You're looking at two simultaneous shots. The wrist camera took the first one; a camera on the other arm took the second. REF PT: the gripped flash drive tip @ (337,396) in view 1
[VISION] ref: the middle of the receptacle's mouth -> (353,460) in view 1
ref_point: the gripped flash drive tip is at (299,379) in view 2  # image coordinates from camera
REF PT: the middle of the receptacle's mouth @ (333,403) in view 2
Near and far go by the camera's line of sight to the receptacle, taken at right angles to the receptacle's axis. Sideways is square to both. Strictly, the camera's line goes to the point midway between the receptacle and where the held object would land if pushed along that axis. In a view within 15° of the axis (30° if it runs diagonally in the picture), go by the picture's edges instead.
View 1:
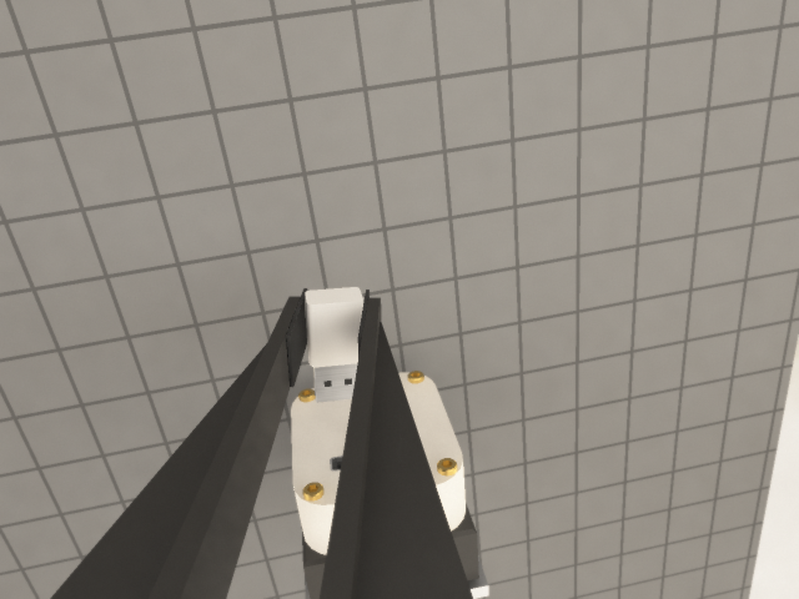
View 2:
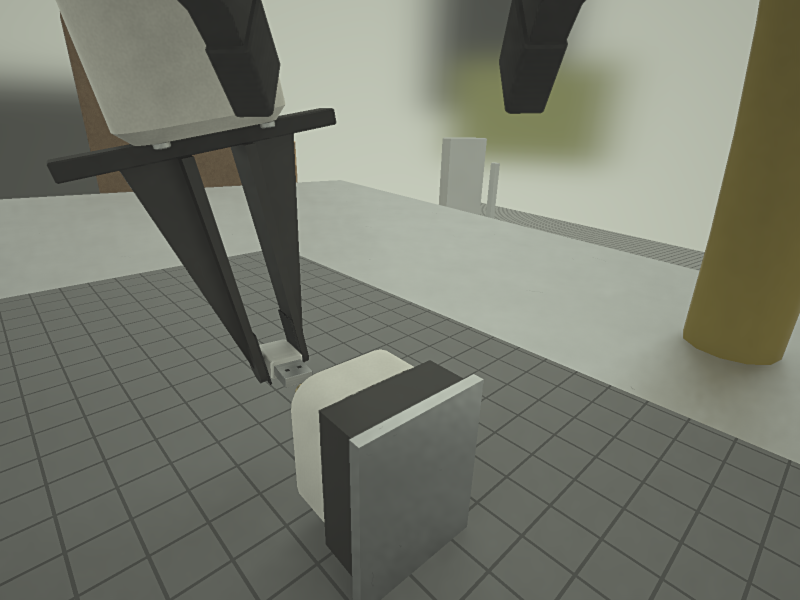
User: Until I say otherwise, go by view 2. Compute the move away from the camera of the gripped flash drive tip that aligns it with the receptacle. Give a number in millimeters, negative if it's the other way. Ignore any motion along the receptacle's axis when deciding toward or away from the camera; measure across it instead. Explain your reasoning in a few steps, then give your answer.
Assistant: View 2: tip at (299,379), receptacle at (333,403)
View 1: tip at (337,396), receptacle at (353,460)
Let g be the gap along the axis, d the offset away from view 2's camera, and s the offset downward in view 2
s ≈ 1.2 mm
In view 2 it looks 16.9 mm out along the axis: 0.72 g - 0.69 d = 16.9
In view 1 it looks 17.2 mm out along the axis: 0.77 g + 0.51 d + 0.39 s = 17.2
Solving: g = 22.4 mm, d = -1.1 mm
Answer: 1.1
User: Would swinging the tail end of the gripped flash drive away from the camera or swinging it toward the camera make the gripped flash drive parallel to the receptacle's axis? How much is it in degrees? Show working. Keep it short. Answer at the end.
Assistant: Tip at (299,379)
20 mm back along its center line: (280,358)
If it were straight, that would be at (276,360)
The difference has a component of 2.0 px away from the camera
At about 1.81 px/mm, that's 2.0 / 1.81 = 1.1 mm
Its tail end leans asin(1.1 / 20) = 3° that way, so its tip points toward the camera
Answer: 3 degrees toward
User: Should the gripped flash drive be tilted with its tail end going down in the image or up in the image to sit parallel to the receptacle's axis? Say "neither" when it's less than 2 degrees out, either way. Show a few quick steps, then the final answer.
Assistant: Tip at (299,379)
20 mm back along its center line: (280,358)
If it were straight, that would be at (276,360)
The difference has a component of 3.8 px up in the image
At about 2.36 px/mm, that's 3.8 / 2.36 = 1.6 mm
Its tail end leans asin(1.6 / 20) = 5° that way, so its tip points down in the image
Answer: Down
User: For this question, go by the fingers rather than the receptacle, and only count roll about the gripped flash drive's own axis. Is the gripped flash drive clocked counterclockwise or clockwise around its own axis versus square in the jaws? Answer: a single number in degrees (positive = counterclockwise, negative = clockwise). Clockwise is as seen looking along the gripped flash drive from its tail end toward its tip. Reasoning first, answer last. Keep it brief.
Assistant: Across its tip, its midline runs from (285,383) to (312,375)
Square in the fingers, that would run from (285,386) to (312,372)
So it's rolled about 13° counterclockwise
Answer: 13
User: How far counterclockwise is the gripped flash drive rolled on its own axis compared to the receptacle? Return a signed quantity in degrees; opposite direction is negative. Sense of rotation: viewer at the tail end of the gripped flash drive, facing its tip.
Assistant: 2
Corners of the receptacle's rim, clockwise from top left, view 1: (331,458), (374,451), (376,462), (332,470)
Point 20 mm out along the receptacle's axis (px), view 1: (344,402)
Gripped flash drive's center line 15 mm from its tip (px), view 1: (335,347)
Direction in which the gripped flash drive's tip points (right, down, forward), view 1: [-0.01, 0.90, 0.44]
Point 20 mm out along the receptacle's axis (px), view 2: (305,380)
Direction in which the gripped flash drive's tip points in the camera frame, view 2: [0.59, 0.32, -0.74]
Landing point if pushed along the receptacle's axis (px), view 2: (329,404)
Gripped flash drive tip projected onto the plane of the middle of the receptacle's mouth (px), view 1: (348,461)
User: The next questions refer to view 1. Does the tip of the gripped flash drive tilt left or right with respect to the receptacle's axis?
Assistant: Left
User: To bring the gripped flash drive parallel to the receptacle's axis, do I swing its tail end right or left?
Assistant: Left
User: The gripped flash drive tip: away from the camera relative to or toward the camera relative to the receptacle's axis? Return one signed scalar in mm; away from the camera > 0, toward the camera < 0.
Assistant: 0.0
